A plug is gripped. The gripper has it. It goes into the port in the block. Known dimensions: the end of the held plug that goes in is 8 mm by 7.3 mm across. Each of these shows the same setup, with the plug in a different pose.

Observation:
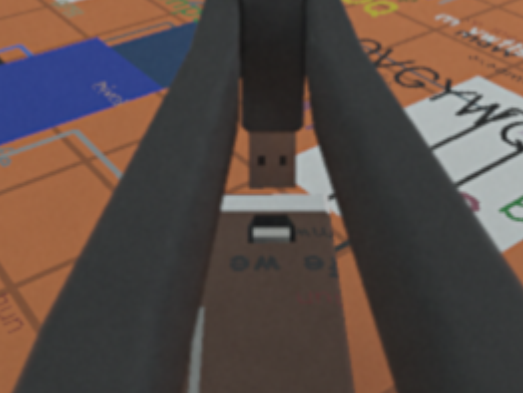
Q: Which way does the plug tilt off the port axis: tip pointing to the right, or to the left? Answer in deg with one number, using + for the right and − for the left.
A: 0

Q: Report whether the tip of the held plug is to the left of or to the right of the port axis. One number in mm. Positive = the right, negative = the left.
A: 0.0

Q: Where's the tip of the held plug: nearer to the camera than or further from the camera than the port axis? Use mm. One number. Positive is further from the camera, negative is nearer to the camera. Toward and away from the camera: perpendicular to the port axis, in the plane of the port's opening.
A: 0.0

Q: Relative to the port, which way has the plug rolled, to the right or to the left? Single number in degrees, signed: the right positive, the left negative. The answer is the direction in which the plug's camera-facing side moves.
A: 0

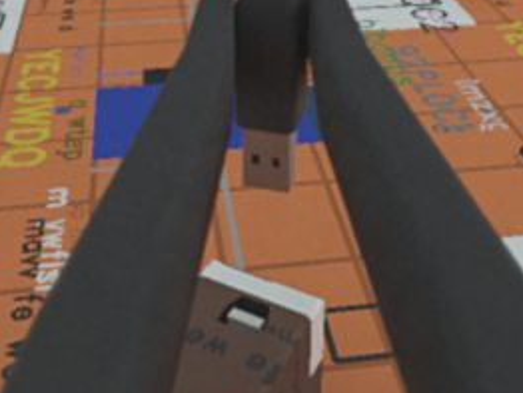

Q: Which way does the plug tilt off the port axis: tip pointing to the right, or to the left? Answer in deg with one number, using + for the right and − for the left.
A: 0

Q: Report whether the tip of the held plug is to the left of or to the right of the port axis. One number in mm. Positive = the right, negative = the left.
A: 4.4

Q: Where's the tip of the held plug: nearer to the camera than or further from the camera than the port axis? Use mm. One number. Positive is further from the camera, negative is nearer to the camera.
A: -0.2

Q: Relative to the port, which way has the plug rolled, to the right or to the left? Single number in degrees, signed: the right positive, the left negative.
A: 11

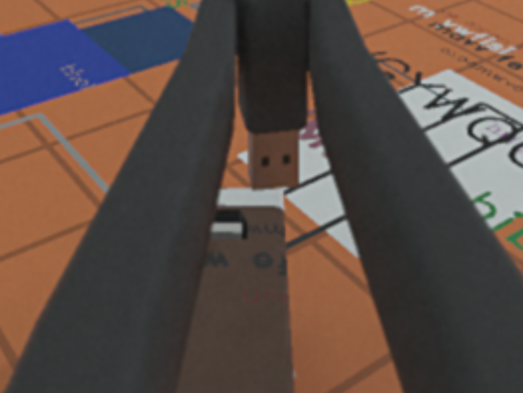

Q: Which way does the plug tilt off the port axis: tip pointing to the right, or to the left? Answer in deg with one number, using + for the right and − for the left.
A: 2

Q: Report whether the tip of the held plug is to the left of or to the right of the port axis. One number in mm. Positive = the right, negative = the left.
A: 8.1

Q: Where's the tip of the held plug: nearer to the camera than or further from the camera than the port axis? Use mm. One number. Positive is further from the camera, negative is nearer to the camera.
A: 1.5

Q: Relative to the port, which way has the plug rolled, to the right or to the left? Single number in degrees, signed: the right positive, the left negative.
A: 10

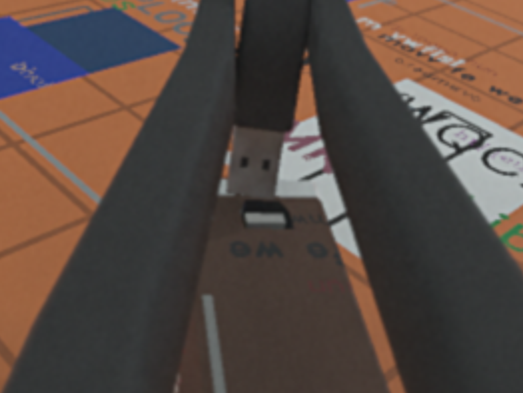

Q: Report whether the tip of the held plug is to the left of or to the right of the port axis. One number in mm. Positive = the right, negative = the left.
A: -3.3

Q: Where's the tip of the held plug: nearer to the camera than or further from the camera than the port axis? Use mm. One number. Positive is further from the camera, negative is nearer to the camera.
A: 2.0

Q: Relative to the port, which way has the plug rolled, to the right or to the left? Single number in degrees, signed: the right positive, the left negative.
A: -8

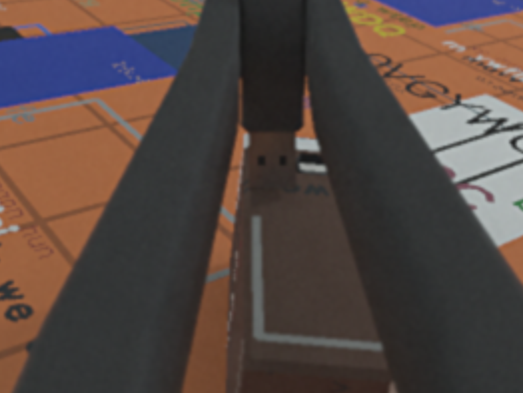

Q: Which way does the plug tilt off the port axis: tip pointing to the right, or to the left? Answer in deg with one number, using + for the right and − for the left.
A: 6

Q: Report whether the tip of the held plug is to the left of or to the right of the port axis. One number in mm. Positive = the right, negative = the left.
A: -7.8

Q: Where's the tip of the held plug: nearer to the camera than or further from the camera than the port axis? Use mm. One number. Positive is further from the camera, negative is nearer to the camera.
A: -9.5

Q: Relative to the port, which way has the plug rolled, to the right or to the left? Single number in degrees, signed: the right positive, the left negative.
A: 0

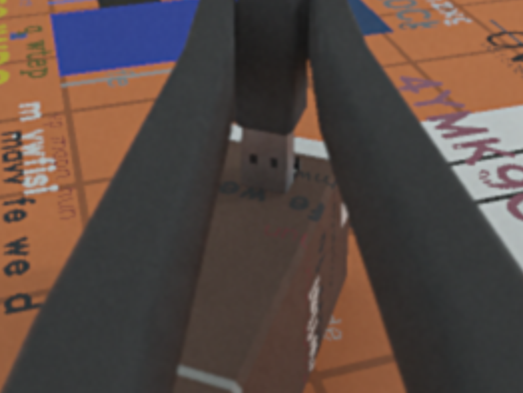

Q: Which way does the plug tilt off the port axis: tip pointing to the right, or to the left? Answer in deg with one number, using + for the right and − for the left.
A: -1

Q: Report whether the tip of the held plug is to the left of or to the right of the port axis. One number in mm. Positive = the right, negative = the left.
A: -1.3

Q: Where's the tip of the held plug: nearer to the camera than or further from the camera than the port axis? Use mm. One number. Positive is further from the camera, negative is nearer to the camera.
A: -4.3

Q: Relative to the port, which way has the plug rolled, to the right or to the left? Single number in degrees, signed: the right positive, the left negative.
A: 2

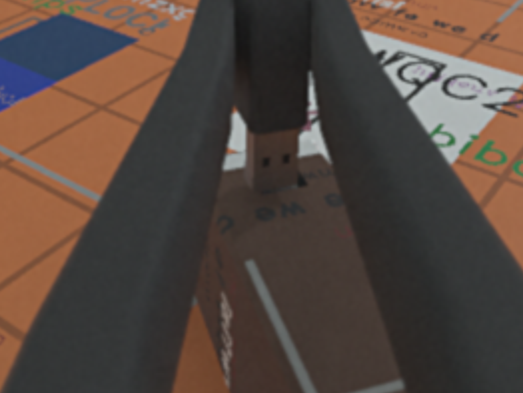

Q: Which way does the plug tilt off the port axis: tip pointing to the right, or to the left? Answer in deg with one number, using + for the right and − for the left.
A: -1

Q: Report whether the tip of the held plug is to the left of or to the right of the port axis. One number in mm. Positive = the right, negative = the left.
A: -1.8

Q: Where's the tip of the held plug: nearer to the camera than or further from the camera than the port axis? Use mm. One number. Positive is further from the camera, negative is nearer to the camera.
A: -3.0

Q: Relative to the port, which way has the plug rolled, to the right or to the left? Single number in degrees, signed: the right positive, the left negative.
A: 0

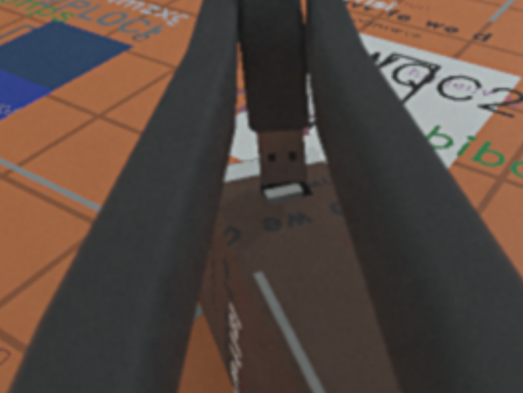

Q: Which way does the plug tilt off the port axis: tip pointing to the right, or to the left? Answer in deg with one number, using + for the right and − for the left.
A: 4

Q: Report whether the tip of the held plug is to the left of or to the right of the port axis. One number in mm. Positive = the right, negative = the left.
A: 0.0

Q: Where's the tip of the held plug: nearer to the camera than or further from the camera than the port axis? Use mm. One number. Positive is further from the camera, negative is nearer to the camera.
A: 0.0

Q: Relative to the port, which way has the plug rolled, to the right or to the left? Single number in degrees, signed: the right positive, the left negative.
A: -19
